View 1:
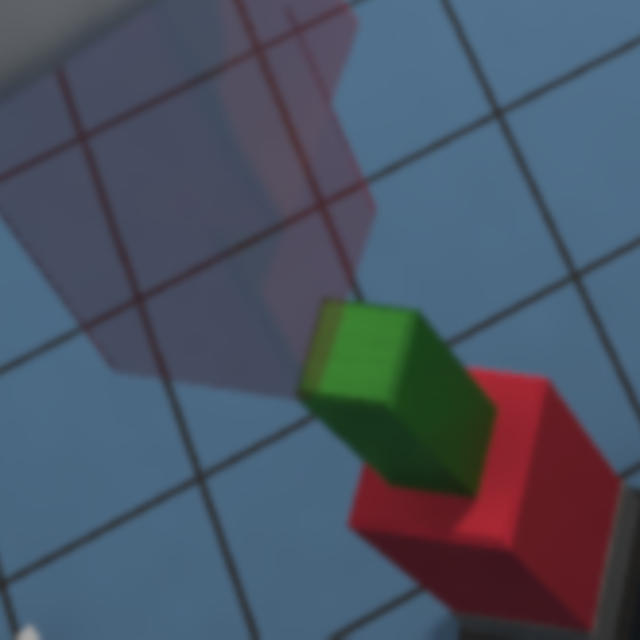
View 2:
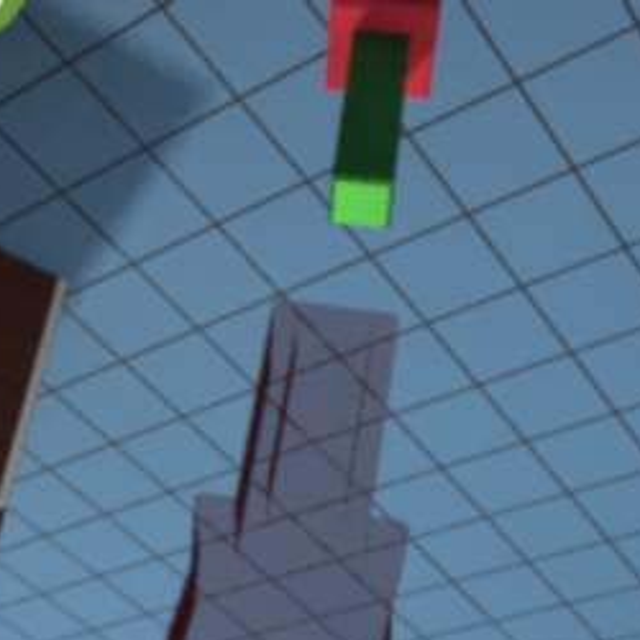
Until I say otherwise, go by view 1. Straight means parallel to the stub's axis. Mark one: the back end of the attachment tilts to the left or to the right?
right
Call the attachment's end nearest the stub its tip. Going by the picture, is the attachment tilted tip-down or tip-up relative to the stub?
tip-down
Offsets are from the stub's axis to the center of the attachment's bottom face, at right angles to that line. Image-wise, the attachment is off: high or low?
Low
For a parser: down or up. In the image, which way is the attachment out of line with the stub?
down
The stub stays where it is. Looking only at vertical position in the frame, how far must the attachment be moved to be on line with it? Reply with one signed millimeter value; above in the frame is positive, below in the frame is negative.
+2.8 mm
